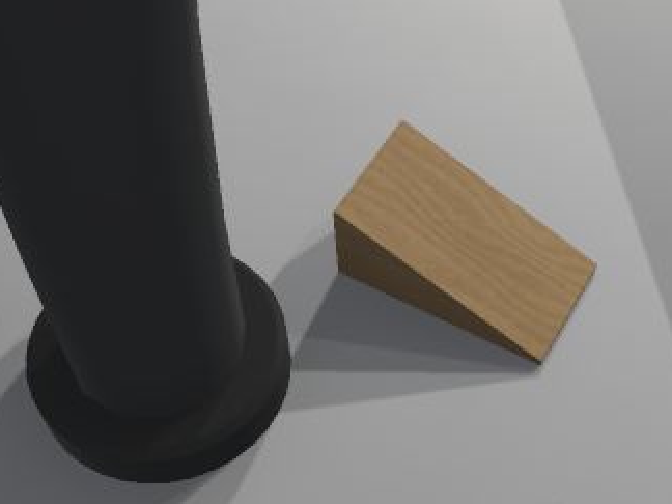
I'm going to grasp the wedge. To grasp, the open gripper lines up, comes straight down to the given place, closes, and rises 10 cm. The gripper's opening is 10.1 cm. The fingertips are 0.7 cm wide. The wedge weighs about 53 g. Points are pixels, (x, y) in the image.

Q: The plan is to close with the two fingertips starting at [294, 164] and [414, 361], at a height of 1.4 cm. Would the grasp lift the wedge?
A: No.
